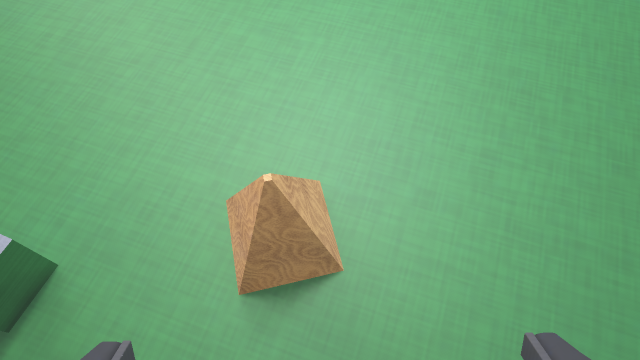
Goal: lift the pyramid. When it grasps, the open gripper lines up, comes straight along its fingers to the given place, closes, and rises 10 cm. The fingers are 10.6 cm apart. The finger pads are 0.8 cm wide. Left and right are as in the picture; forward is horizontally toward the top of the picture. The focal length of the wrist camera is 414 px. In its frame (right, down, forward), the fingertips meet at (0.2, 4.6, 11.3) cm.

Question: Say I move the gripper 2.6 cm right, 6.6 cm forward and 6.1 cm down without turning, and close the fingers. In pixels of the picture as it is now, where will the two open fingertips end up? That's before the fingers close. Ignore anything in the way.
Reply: (270, 219) and (492, 215)

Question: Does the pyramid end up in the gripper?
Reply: No.
